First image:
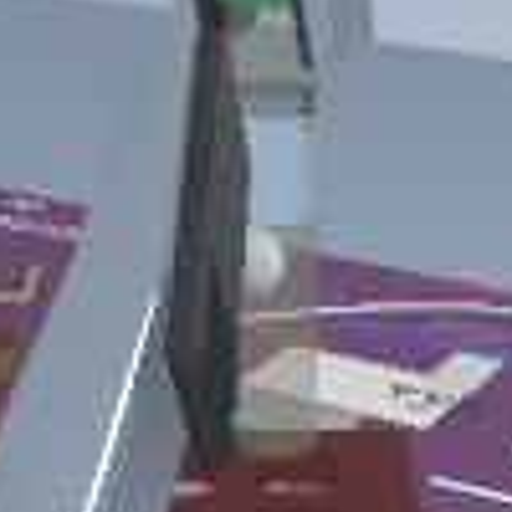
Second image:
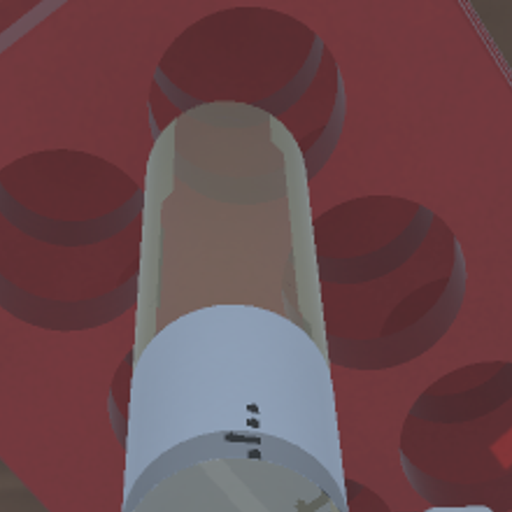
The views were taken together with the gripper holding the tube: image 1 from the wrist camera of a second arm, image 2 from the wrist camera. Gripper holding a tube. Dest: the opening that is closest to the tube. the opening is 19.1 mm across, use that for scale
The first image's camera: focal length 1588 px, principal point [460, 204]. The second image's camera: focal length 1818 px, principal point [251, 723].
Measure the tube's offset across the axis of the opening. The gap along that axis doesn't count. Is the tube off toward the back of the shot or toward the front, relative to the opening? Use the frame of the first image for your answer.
Toward the front
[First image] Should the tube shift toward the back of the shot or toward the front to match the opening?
Toward the back
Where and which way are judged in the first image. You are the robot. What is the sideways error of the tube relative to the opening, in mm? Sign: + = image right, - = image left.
-4 mm
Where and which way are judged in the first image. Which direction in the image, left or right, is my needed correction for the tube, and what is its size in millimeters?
Right, 4 mm
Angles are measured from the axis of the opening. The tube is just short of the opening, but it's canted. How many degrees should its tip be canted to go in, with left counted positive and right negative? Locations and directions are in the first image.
+2°
